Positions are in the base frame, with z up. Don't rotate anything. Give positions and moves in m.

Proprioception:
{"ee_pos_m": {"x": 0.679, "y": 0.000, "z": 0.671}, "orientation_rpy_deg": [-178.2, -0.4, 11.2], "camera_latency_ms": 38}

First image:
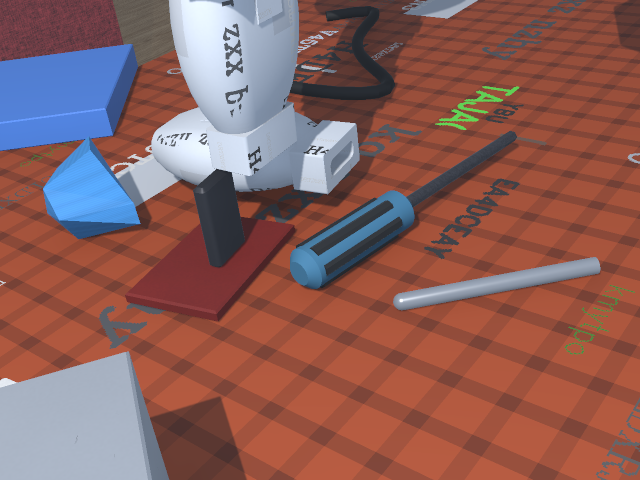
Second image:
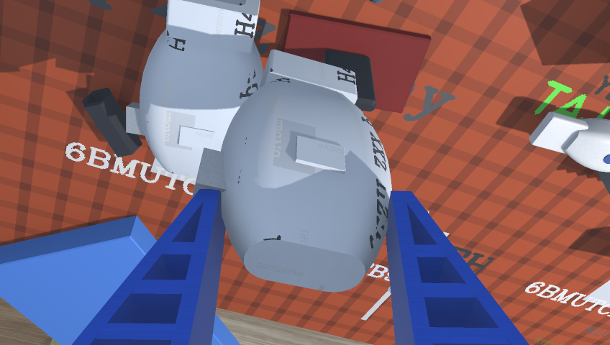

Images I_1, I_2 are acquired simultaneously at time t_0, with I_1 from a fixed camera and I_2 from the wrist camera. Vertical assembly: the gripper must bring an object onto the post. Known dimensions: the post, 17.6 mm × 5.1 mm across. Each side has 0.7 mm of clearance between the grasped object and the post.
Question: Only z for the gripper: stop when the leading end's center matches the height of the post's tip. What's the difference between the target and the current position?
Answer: {"x": 0.000, "y": 0.000, "z": -0.001}
